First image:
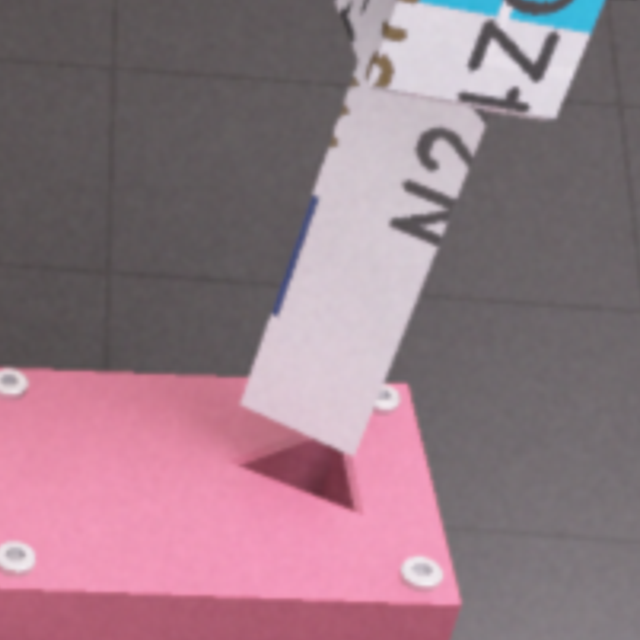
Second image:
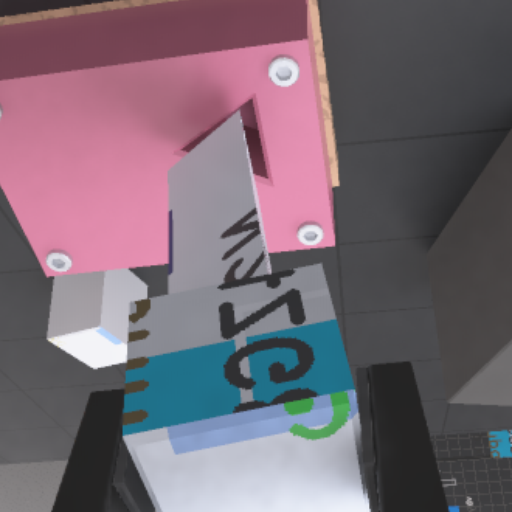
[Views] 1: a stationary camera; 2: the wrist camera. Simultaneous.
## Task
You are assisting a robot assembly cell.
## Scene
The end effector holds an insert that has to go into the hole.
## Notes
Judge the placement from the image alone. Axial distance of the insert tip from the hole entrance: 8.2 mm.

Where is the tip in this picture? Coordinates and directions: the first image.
(309, 415)
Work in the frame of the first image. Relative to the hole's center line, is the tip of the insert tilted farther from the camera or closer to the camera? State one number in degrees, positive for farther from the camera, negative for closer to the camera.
-7
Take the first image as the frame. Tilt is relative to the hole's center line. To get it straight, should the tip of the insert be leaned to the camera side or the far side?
Lean it 7° to the far side.
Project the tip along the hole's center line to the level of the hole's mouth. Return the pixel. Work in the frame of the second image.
(224, 137)
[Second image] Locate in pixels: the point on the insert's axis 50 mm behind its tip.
(239, 307)
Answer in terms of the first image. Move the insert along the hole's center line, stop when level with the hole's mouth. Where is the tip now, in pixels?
(300, 454)
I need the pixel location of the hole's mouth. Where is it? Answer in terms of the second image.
(233, 145)
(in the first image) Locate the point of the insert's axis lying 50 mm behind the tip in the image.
(415, 130)
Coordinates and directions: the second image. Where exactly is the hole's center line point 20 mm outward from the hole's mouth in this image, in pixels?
(228, 202)
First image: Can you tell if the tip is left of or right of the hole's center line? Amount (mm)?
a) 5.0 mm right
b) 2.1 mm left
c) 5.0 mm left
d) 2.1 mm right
b
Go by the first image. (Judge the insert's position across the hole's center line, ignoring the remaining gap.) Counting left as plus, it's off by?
2.1 mm
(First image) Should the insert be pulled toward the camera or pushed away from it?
pulled
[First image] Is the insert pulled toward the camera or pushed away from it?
pushed
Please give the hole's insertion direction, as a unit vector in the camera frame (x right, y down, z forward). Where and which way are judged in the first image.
[-0.04, 0.68, 0.73]
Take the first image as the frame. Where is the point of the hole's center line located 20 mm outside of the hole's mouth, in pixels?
(334, 366)
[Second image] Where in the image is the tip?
(221, 159)
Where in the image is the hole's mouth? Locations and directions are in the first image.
(311, 464)
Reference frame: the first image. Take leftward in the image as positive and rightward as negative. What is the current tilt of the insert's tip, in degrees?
6°
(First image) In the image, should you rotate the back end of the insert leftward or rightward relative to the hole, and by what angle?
Leftward, 6°
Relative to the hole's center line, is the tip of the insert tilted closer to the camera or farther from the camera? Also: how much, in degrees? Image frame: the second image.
Farther, 8°
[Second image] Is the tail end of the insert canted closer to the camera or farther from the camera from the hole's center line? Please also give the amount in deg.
Closer, 8°
